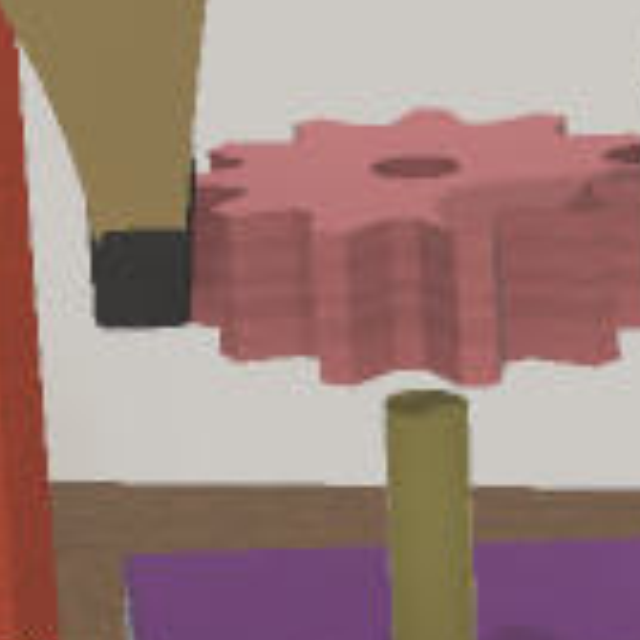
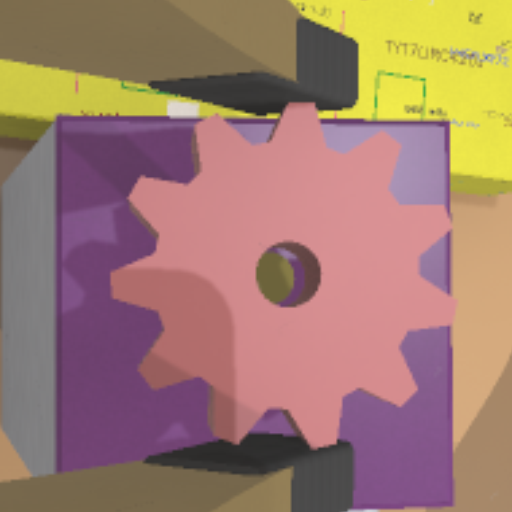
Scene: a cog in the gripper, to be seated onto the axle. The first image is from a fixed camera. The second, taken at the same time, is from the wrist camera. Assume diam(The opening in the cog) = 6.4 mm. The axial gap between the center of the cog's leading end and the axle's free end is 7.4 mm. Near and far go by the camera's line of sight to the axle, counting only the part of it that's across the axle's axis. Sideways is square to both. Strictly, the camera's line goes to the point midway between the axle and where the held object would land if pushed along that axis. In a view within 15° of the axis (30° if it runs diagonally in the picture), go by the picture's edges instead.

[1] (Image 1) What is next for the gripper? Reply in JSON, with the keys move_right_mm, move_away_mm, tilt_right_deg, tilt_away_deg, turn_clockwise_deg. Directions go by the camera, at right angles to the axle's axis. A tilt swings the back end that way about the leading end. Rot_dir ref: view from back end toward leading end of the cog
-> {"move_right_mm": -0.1, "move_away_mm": 0.0, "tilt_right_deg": 1, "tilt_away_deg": 0, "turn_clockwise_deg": 0}
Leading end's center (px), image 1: [423, 310]
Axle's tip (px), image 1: [425, 402]
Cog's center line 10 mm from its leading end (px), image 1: [416, 184]
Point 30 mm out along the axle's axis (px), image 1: [412, 21]
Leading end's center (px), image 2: [275, 278]
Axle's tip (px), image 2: [267, 278]
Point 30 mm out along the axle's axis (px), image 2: [305, 274]
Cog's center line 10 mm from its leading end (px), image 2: [286, 274]
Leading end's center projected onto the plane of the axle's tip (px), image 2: [267, 278]
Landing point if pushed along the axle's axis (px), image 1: [426, 402]
